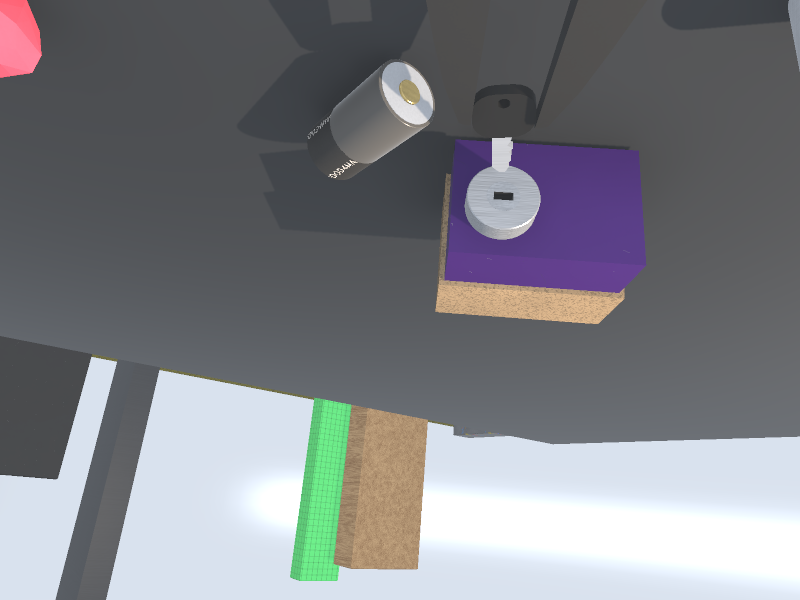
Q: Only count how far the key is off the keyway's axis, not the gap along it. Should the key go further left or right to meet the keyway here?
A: right
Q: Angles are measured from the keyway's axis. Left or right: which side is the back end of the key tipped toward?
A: Left
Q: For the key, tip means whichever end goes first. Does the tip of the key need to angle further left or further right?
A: Further left
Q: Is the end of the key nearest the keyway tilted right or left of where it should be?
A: right
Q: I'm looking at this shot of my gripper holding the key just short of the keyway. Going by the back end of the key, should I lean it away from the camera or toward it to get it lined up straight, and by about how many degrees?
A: Toward the camera, 2°
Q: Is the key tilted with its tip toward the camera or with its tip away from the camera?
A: It's tilted 2° with its tip toward the camera.
